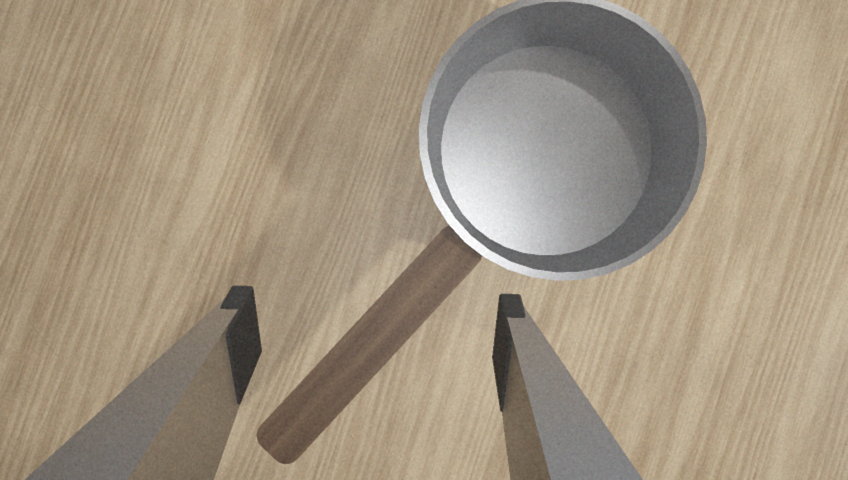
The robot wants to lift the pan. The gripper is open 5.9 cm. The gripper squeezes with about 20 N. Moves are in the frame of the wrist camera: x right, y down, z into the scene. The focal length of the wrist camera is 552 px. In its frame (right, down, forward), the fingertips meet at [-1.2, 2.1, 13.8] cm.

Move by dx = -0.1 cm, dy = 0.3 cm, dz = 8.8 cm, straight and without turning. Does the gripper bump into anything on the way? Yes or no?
No
